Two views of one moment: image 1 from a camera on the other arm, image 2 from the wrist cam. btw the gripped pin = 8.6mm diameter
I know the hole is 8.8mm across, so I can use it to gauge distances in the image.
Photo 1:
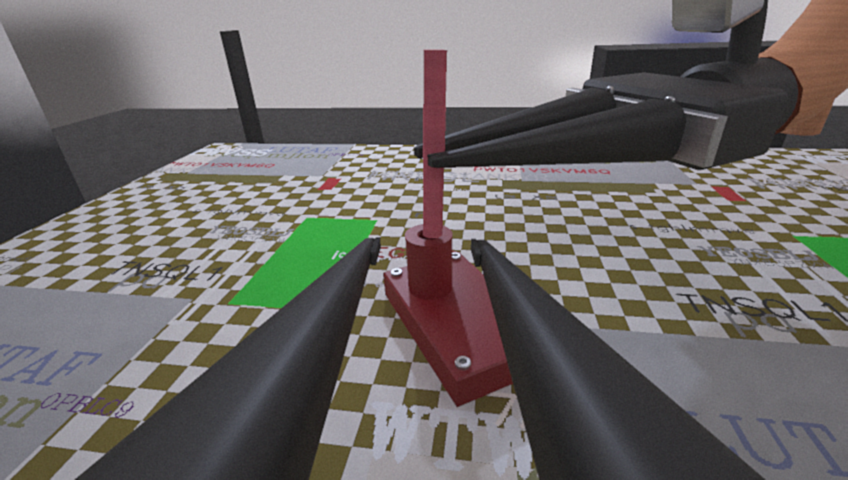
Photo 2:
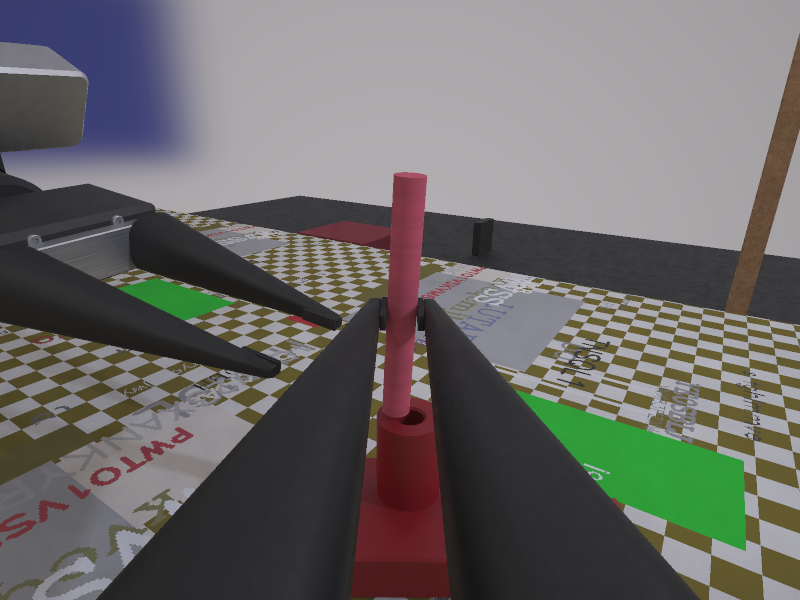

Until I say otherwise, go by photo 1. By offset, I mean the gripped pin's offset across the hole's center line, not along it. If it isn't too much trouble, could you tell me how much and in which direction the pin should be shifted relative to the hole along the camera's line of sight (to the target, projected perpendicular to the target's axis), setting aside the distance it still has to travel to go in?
4.2 mm away from the camera
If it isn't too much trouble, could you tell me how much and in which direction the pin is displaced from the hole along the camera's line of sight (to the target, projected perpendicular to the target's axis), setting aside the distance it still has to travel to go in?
4.2 mm toward the camera
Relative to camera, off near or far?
Near
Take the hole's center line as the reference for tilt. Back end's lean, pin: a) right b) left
a
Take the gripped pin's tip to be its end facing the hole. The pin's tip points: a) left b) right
a
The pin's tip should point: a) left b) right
b
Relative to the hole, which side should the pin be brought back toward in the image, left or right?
Left
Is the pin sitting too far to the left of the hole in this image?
No
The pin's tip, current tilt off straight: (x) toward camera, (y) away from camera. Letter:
x
